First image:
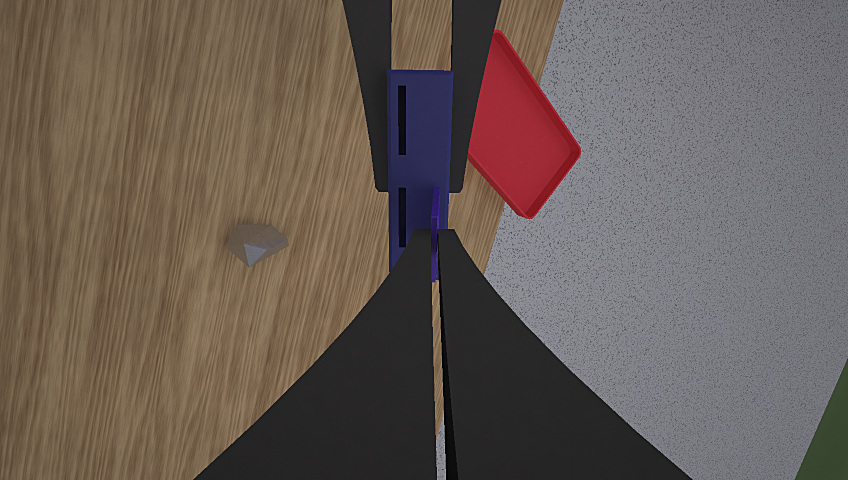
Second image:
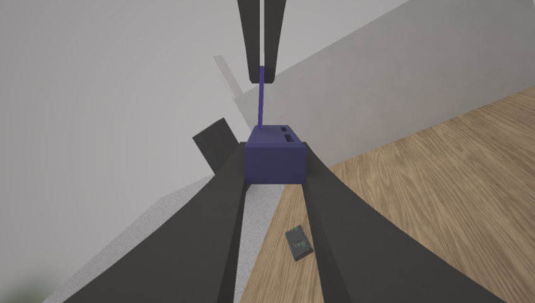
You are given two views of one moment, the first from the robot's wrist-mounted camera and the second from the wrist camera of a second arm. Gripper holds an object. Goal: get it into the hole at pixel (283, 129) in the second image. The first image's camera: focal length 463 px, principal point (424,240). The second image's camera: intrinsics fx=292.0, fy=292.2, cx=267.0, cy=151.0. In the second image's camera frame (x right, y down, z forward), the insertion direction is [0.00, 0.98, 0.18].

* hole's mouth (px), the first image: (402,218)
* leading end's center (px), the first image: (436,216)
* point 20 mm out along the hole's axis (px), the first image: (399,235)
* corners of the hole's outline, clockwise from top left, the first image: (398,187), (406,187), (405,247), (398,247)
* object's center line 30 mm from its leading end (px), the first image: (433,248)
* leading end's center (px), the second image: (260,127)
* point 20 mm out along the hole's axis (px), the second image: (284,93)
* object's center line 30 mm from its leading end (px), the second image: (262,73)
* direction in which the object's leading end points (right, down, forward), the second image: [-0.04, 0.99, 0.12]
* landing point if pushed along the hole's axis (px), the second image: (260,129)
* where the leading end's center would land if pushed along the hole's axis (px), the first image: (436,215)
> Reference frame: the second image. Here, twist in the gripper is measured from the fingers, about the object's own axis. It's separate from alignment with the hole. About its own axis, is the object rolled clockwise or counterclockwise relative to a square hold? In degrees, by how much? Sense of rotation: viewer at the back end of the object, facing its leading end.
counterclockwise, 0.1°
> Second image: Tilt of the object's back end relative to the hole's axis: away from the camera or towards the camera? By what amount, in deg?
away, 3.1°
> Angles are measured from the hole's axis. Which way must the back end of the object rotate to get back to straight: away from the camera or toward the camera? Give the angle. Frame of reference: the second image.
Toward the camera, 3.1°
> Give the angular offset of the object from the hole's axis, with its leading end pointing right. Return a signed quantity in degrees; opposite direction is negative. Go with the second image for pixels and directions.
-2.4
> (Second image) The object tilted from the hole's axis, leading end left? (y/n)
yes
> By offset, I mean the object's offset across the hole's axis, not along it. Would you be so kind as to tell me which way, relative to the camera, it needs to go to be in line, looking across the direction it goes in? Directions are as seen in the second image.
Away from the camera
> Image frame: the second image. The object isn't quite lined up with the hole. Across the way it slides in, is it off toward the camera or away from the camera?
toward
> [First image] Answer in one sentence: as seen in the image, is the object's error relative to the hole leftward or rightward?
Its error is rightward.
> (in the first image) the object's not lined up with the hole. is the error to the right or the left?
to the right
